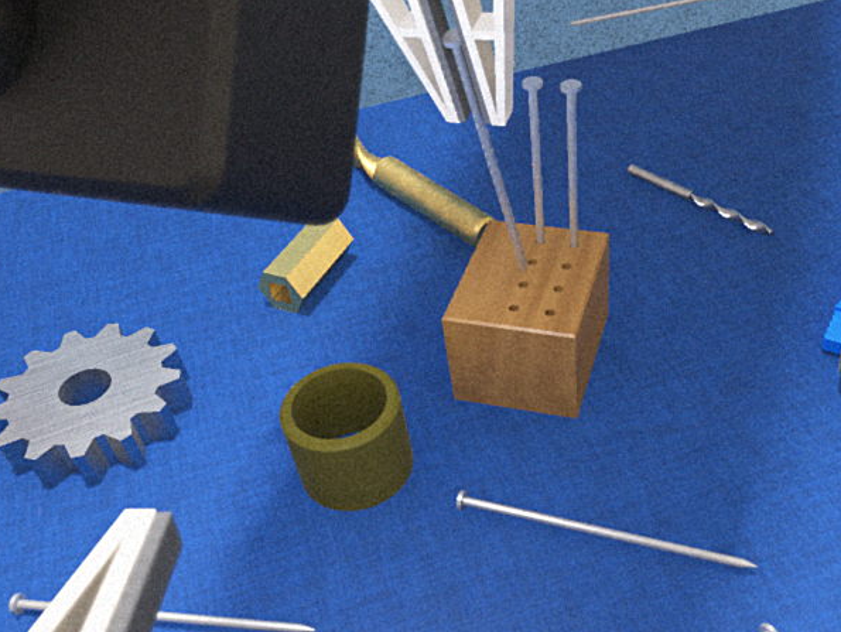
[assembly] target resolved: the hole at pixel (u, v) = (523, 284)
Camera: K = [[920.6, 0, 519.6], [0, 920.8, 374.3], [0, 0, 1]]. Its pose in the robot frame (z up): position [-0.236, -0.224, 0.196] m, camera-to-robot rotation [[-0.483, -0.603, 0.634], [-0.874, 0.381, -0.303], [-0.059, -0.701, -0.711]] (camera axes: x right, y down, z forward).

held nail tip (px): [526, 273]
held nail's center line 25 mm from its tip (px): [504, 201]
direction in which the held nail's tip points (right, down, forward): [0.21, 0.57, 0.79]
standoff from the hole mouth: 1 mm
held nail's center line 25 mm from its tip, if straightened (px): [520, 189]
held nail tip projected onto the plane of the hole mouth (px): [526, 276]

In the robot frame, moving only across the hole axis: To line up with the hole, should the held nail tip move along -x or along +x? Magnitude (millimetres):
2 mm -x

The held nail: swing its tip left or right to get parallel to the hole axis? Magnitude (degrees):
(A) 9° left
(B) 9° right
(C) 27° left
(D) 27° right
A

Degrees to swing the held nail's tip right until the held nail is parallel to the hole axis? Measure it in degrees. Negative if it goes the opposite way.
-9

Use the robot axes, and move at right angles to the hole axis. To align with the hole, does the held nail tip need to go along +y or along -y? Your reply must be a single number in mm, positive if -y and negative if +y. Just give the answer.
-2

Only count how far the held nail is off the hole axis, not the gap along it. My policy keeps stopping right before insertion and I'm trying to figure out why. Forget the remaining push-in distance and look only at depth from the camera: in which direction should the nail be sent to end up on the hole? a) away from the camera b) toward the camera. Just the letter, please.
b

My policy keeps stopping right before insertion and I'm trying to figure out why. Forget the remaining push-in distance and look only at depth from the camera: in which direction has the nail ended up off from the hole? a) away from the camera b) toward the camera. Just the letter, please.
a

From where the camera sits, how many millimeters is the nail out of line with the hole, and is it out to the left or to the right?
1 mm, to the right

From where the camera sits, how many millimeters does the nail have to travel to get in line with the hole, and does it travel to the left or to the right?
1 mm, to the left

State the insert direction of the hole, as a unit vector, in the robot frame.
[0.00, 0.00, -1.00]

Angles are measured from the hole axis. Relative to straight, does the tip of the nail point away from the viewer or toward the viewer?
away

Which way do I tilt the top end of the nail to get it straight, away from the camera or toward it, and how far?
Away from the camera, 8 degrees

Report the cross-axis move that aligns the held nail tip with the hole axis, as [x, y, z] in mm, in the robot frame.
[-2.4, 2.2, 0.0]
